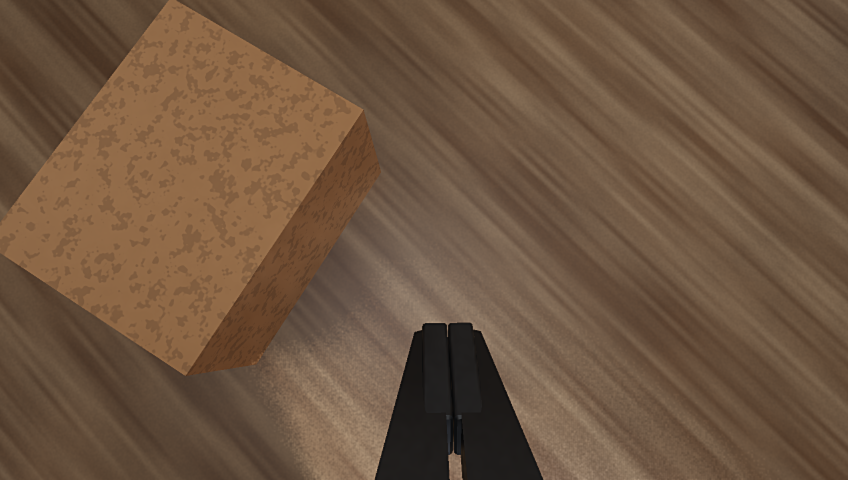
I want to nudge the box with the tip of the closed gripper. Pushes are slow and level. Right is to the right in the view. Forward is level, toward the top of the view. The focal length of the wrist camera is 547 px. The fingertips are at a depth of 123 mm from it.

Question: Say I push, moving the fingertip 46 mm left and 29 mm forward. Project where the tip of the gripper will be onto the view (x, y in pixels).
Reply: (249, 215)

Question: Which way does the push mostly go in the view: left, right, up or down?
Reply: left

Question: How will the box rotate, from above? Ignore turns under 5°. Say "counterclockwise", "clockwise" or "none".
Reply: none

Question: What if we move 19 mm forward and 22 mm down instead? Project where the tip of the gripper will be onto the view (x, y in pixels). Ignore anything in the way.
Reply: (443, 268)

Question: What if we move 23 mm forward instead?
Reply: (444, 238)
